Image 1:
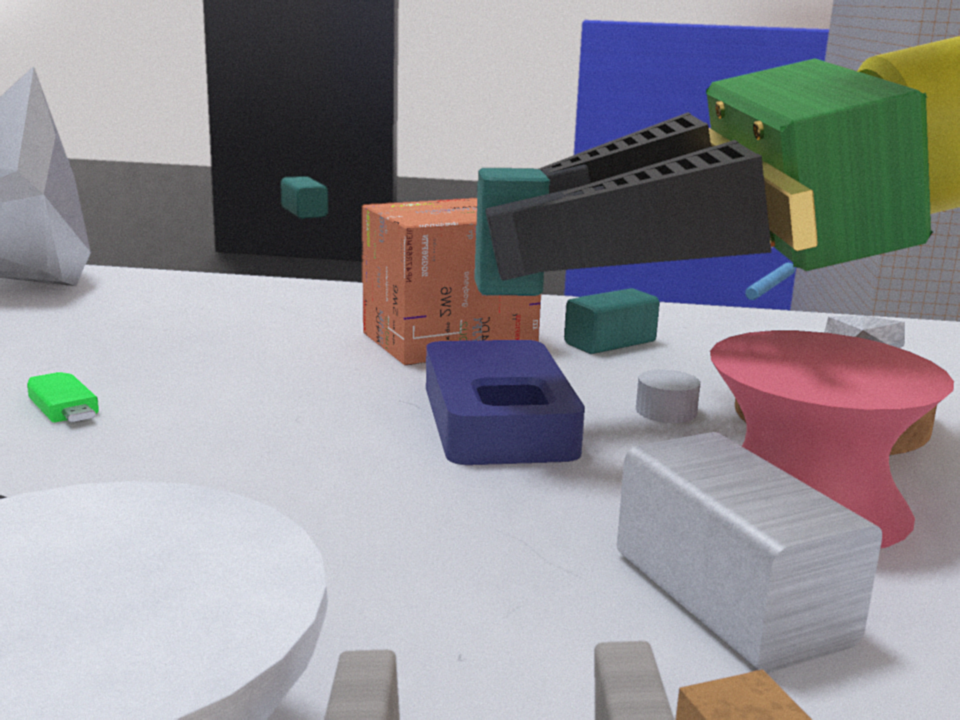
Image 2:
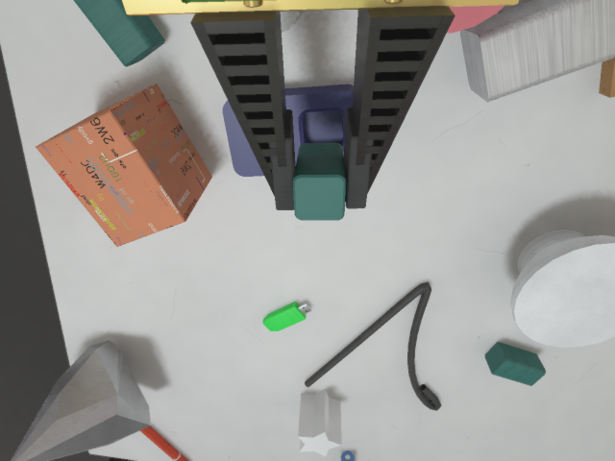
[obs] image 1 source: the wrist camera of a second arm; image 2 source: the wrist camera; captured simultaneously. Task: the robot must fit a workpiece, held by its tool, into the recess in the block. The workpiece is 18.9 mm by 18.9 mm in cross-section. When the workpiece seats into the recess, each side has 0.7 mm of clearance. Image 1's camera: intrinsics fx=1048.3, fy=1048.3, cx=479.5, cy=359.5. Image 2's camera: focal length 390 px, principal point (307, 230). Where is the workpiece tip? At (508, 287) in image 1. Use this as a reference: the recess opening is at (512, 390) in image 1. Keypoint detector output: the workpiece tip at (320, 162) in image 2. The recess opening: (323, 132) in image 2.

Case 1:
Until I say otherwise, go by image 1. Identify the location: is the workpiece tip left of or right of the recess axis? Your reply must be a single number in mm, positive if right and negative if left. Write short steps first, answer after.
Tip at (508, 287), recess at (512, 390)
Gap along the axis ≈ 32.6 mm
Pushed straight in, it lands at (503, 390)
Its miss has a component of 9.3 px left
Scale that way ≈ 3.26 px/mm
Offset = 9.3 / 3.26 = 2.9 mm
So: -2.9
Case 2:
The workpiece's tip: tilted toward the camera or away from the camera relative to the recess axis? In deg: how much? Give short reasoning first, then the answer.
If it were straight, the workpiece would be seen about 75° from end-on
It's seen about 75° from end-on
Its back end leans 75 - 75 = 0°
So: 0°
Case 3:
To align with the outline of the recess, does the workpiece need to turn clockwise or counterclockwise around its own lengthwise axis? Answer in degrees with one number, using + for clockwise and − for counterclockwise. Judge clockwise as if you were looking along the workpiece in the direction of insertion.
-3
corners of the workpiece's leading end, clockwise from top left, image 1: (476, 279), (532, 280), (541, 295), (481, 295)
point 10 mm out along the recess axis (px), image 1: (514, 360)
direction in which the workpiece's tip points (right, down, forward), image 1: [-0.03, 0.94, 0.33]
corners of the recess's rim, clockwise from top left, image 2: (301, 113), (342, 111), (343, 150), (304, 152)
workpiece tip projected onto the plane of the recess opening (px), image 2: (322, 137)
